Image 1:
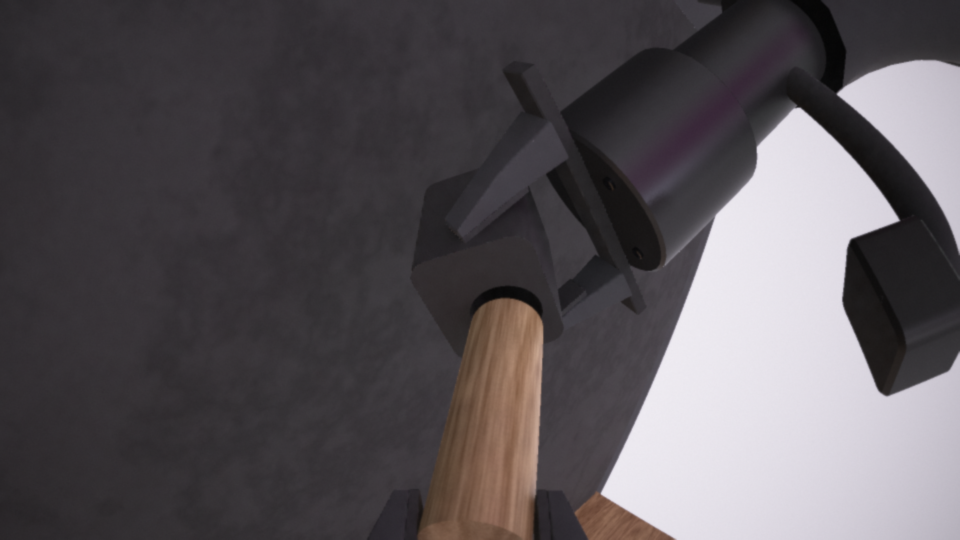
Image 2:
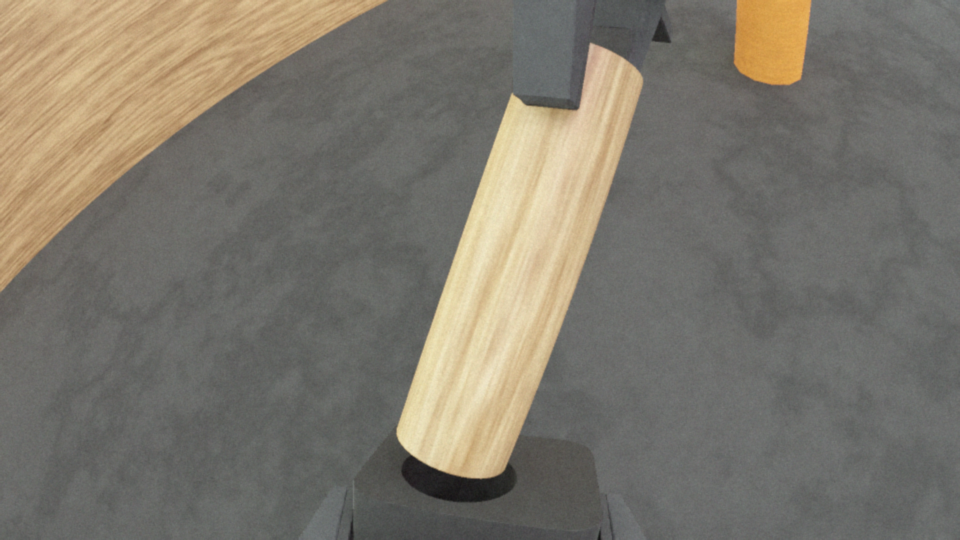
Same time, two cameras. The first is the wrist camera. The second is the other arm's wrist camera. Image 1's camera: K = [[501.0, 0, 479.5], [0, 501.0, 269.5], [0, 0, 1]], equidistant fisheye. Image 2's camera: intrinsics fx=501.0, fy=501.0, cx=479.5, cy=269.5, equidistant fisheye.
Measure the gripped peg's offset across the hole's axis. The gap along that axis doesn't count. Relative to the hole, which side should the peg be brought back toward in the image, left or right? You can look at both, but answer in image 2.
Right
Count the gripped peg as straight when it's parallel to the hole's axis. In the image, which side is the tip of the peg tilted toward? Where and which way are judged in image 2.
Left
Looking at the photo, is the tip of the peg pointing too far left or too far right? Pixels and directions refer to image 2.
It's pointing too far left.
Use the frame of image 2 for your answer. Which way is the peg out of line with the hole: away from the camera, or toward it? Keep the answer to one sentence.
It is out of line away from the camera.
